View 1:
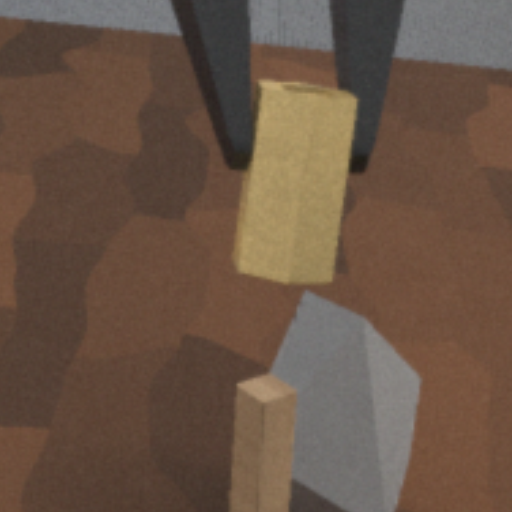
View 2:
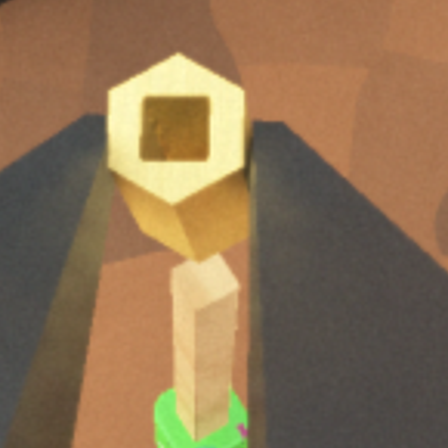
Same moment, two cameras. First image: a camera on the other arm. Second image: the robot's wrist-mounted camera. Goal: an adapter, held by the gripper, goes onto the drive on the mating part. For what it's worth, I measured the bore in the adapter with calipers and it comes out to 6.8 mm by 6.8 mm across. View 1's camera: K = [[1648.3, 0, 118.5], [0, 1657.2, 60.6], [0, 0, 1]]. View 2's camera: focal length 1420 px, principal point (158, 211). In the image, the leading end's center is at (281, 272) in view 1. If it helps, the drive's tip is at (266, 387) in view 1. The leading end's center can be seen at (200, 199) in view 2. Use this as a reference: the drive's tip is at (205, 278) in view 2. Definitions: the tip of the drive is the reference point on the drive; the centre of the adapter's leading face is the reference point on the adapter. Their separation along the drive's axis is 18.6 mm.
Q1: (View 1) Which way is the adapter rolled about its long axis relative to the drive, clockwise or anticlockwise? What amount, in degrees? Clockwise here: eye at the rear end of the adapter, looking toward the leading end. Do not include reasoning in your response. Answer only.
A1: Clockwise, 33.7°
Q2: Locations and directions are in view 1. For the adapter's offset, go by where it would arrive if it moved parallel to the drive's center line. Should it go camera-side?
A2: No.
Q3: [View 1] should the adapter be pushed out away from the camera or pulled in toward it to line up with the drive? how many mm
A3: pushed out away from the camera, 2 mm
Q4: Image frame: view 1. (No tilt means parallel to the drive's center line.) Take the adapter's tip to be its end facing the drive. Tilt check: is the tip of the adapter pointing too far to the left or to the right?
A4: left
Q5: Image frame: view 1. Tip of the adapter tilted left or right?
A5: Left
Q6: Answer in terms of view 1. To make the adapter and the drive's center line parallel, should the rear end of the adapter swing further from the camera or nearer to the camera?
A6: Nearer
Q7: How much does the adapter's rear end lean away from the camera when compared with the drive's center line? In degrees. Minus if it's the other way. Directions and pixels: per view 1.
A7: +11.2
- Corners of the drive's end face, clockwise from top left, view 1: (235, 384), (270, 373), (298, 391), (263, 402)
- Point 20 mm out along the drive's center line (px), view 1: (275, 258)
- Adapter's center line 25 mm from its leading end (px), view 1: (305, 93)
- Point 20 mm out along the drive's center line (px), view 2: (206, 208)
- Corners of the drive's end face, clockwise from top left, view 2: (170, 270), (213, 246), (240, 286), (196, 311)
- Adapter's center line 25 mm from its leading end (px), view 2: (175, 130)
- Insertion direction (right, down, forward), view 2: [0.02, 0.43, 0.90]
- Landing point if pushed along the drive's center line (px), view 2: (199, 265)
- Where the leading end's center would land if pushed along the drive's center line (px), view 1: (273, 393)
